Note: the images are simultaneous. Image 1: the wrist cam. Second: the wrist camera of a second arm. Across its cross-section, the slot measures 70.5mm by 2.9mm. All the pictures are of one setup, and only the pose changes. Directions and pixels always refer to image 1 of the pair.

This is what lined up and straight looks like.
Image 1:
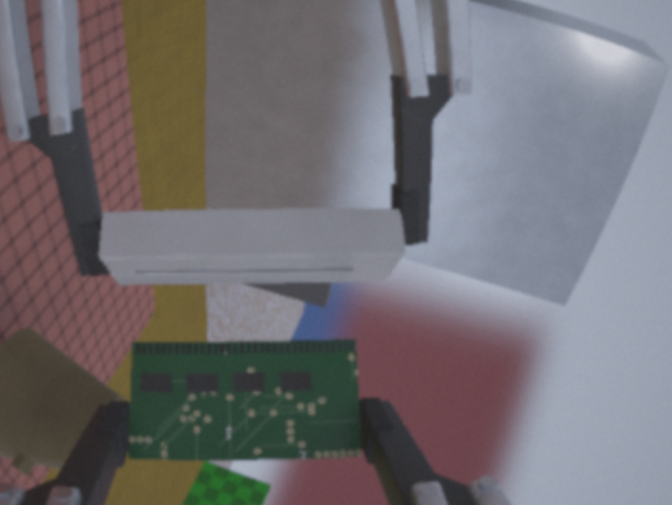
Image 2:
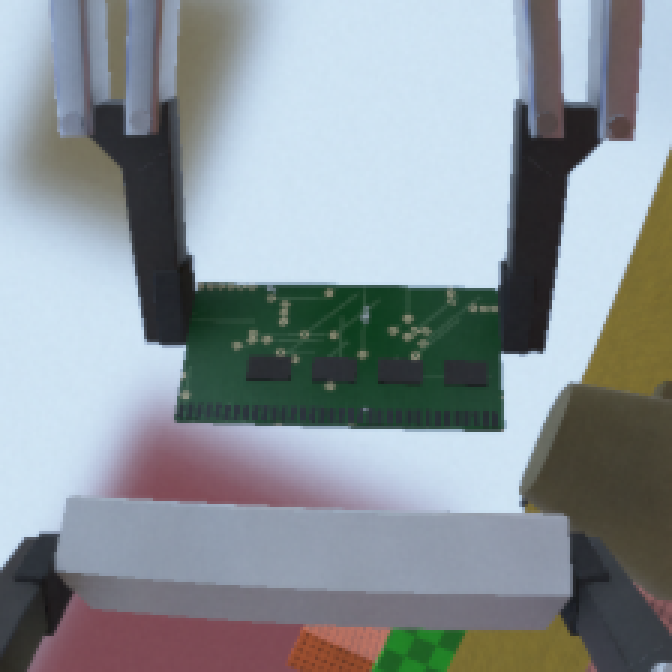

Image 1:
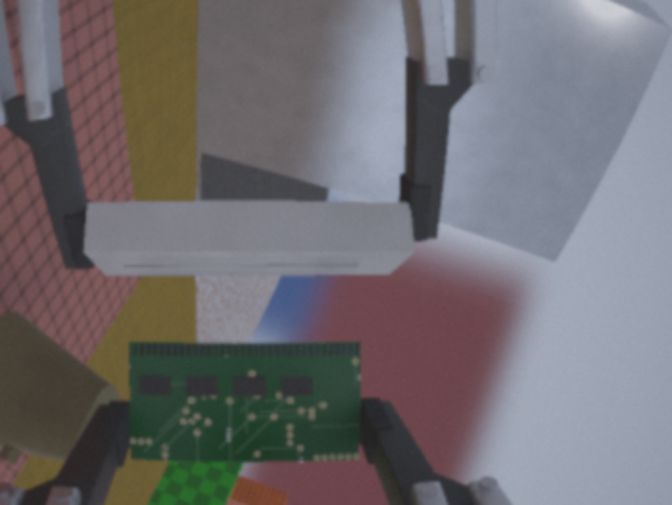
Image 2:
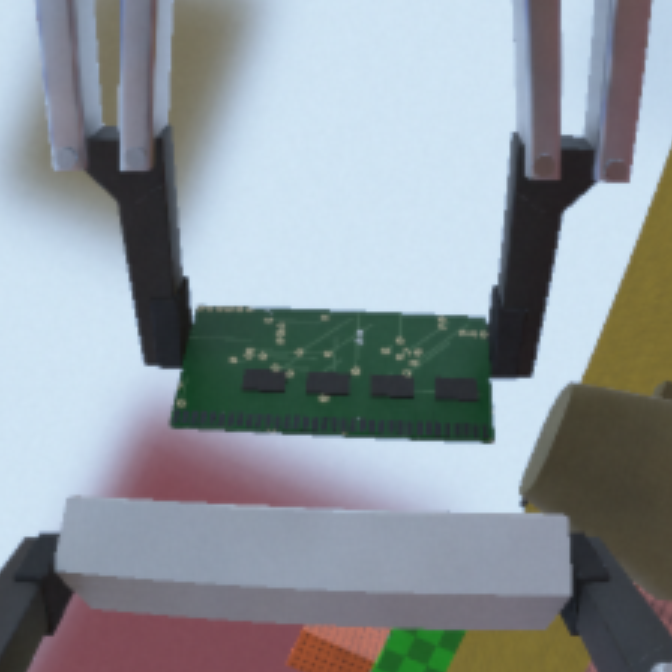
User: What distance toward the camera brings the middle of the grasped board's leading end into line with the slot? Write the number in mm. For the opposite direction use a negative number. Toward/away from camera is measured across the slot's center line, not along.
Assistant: 3.2

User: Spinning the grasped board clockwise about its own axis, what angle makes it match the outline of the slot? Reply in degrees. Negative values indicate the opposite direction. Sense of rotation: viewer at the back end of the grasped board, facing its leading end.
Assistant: 1

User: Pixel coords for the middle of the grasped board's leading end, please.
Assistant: (245, 342)

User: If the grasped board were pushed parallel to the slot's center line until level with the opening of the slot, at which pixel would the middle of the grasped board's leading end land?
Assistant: (244, 268)

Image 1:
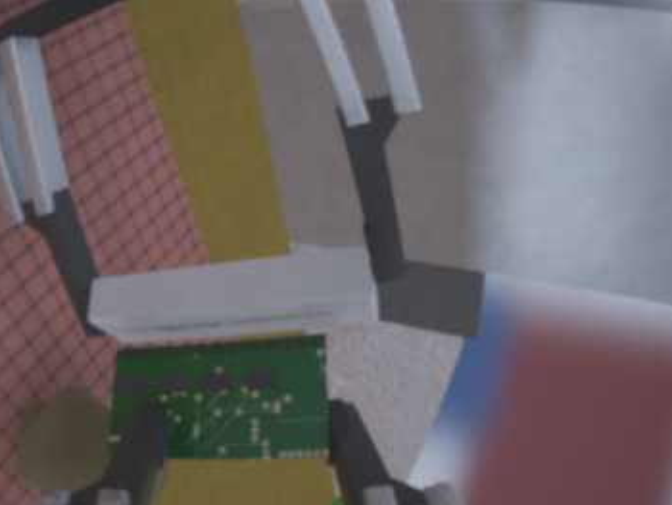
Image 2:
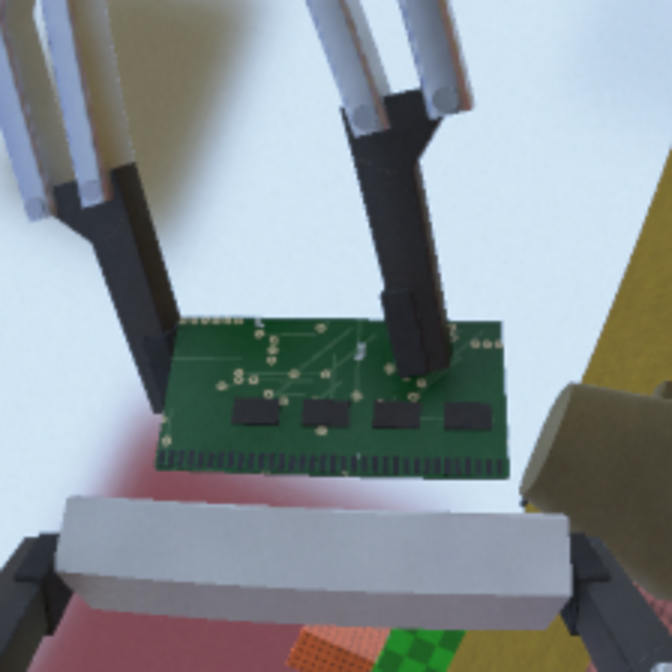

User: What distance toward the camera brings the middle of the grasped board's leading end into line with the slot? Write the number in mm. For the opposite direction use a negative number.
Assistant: -6.8

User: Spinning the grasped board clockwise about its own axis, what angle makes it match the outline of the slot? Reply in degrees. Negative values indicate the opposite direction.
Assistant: -1

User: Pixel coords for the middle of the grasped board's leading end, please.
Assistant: (214, 342)

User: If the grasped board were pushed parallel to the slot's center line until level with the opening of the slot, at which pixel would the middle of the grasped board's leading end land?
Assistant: (215, 316)
